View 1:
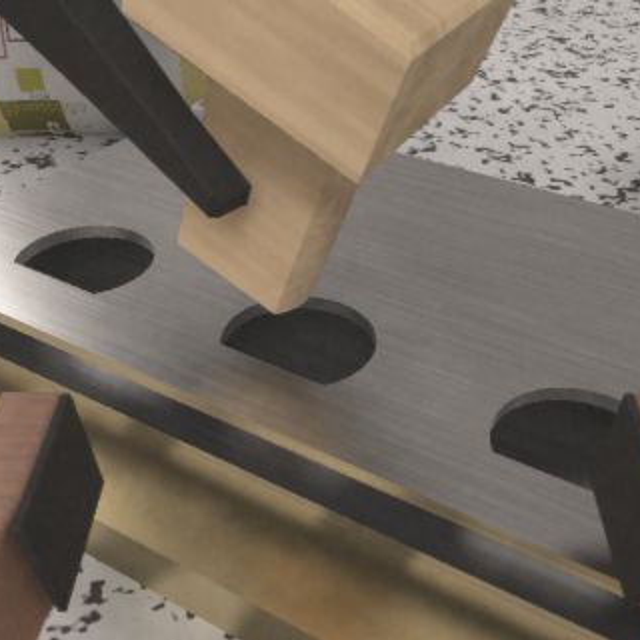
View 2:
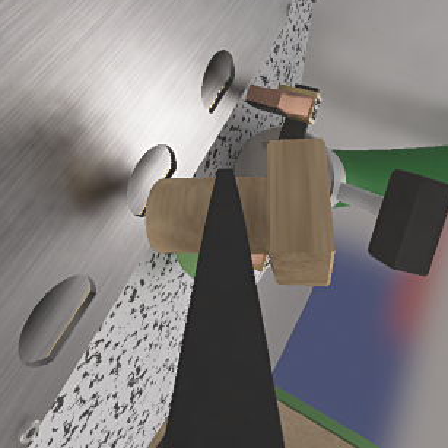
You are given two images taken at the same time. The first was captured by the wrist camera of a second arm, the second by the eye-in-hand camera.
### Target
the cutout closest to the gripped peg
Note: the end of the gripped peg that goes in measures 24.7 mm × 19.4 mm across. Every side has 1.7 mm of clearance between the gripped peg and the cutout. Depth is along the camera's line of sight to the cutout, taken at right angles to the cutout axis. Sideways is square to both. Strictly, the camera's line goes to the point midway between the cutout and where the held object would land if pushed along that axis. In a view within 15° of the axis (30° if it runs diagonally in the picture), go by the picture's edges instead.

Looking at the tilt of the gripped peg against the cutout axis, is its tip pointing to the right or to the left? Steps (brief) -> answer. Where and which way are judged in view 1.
Tip at [248, 263]
30 mm back along its center line: [294, 114]
If it were straight, that would be at [231, 77]
The difference has a component of 61.1 px to the right
At about 6.95 px/mm, that's 61.1 / 6.95 = 8.8 mm
Its back end leans asin(8.8 / 30) = 17° that way, so its tip points to the left
Answer: left
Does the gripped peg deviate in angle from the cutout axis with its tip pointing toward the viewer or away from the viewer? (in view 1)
away
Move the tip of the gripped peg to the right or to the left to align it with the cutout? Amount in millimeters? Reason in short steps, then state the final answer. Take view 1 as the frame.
Tip at [248, 263], cutout at [298, 338]
Gap along the axis ≈ 10.7 mm
Pushed straight in, it lands at [252, 315]
Its miss has a component of 44.4 px to the left
Scale that way ≈ 5.46 px/mm
Offset = 44.4 / 5.46 = 8.1 mm
Answer: 8.1 mm right
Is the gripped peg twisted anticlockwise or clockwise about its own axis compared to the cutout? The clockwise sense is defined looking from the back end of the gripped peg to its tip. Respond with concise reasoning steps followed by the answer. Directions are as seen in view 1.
Across its tip, its midline runs from [197, 226] to [298, 300]
Matched to the cutout, that would run from [198, 225] to [297, 301]
So it's rolled about 2° anticlockwise
Answer: anticlockwise
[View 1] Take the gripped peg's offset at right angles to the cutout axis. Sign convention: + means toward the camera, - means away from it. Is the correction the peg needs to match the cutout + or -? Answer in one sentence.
The correction is +.
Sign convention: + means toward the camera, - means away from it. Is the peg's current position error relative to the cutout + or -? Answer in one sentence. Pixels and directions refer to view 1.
The error is -.
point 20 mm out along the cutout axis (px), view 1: [294, 235]
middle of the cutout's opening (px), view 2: [153, 180]
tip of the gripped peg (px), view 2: [158, 215]
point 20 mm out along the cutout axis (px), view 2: [198, 198]
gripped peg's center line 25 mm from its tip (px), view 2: [230, 214]
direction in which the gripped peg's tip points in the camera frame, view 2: [-0.98, 0.05, 0.20]
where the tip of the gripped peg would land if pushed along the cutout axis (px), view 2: [134, 204]
